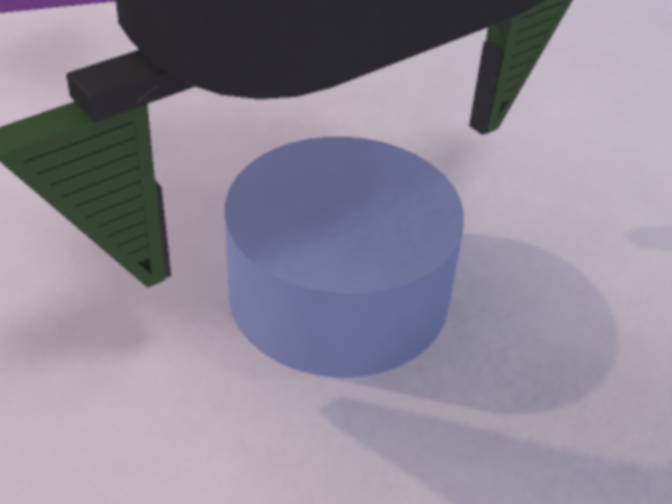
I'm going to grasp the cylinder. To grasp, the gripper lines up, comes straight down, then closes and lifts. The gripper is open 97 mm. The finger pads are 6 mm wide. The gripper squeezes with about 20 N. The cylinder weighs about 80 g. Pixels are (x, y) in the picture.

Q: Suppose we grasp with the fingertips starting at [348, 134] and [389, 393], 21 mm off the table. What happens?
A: It's held firmly, and lifts cleanly.
